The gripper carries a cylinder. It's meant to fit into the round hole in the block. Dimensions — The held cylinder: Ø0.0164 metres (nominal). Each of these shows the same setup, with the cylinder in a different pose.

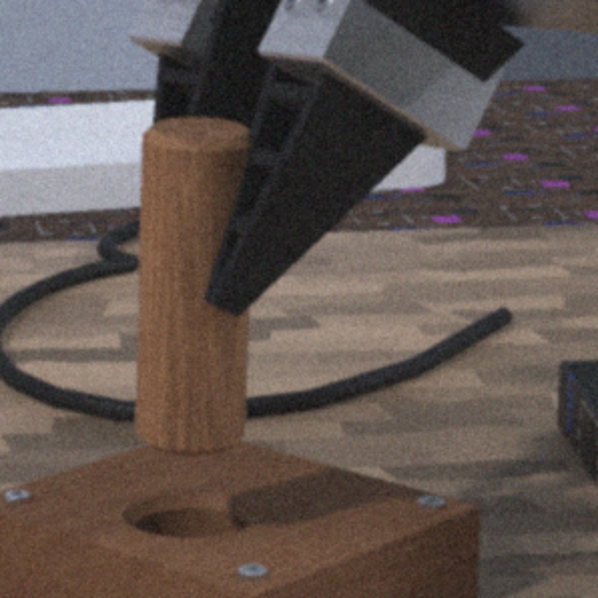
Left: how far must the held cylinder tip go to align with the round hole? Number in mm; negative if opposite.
-0.1

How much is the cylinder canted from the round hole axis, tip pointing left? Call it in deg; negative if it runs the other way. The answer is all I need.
+2

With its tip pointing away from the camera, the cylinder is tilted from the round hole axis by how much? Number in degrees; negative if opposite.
+4

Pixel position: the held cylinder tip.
(189, 439)

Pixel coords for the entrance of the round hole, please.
(190, 514)

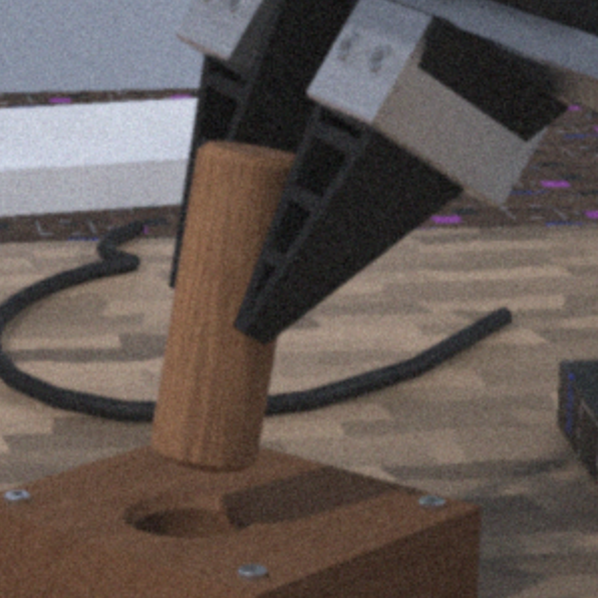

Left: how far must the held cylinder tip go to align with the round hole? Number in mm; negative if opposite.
+1.7

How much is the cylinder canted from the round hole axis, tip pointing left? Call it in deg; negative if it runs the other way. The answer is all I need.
+9

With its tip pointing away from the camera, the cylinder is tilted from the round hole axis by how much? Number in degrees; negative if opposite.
-4

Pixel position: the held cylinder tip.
(201, 459)

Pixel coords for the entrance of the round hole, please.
(190, 514)

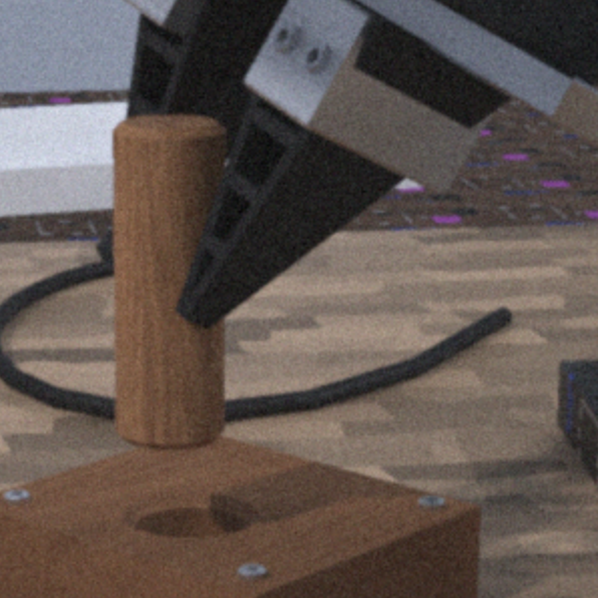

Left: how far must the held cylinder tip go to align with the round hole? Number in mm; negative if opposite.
-3.0

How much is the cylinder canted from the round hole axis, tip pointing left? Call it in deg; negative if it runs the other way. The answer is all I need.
0

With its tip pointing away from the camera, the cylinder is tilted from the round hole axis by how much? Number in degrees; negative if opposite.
-1

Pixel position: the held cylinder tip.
(170, 437)

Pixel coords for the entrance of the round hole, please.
(190, 514)

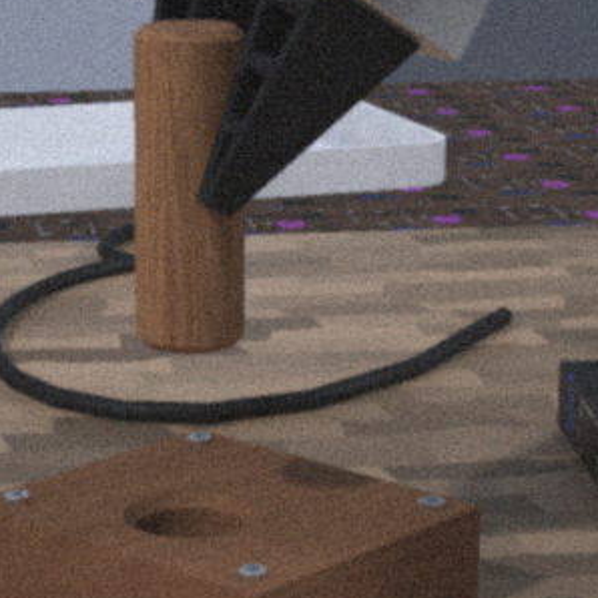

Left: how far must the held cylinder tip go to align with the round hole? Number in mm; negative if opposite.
0.0

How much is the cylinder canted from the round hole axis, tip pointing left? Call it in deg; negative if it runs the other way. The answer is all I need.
0

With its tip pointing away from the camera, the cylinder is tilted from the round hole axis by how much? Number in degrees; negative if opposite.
0

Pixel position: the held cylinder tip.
(190, 341)

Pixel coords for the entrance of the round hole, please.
(190, 514)

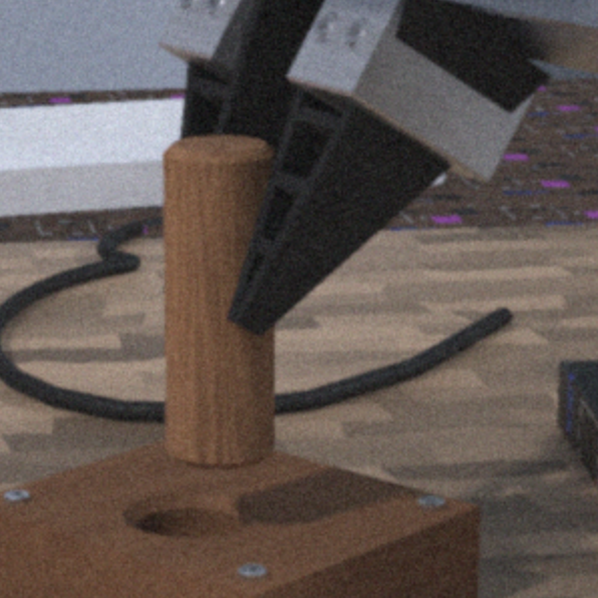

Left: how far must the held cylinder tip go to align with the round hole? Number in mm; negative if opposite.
+4.5

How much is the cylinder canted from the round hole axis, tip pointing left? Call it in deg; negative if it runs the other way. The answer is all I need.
0

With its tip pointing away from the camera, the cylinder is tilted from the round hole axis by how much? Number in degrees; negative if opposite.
0

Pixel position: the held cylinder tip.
(220, 455)

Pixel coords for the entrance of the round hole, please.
(190, 514)

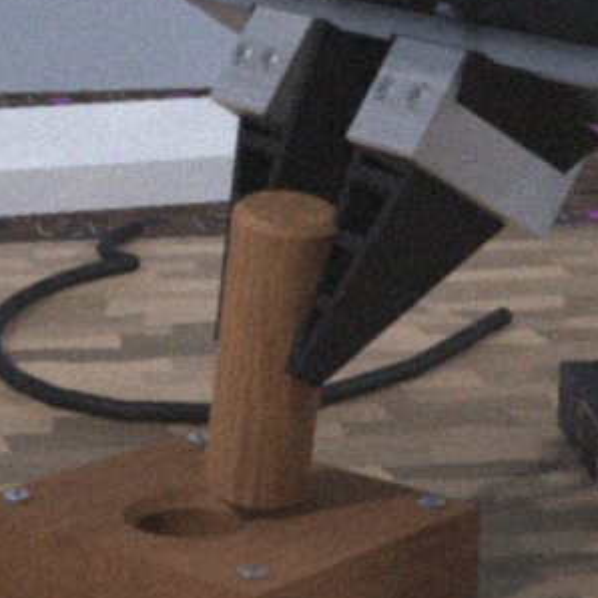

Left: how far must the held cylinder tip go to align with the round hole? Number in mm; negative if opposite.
+9.9

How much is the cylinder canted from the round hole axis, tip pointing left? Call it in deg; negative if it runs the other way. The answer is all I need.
+6

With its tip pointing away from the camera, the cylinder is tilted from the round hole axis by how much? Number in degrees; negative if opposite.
+10

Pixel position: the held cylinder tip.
(254, 490)

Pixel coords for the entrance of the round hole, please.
(190, 514)
